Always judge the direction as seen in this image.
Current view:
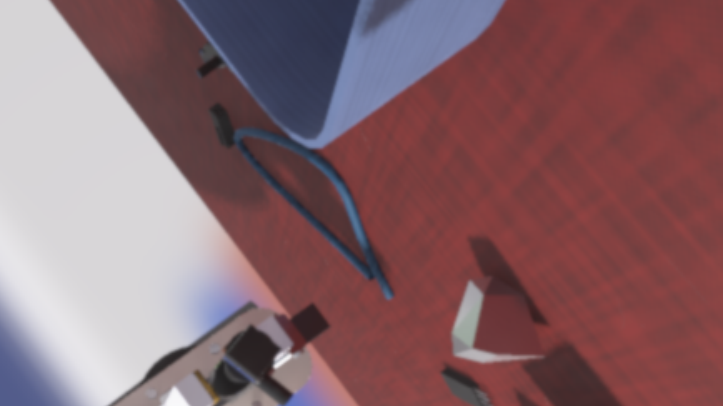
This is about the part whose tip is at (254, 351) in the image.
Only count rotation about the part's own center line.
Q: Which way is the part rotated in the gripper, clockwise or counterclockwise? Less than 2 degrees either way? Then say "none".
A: Counterclockwise
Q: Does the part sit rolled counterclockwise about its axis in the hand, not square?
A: Yes
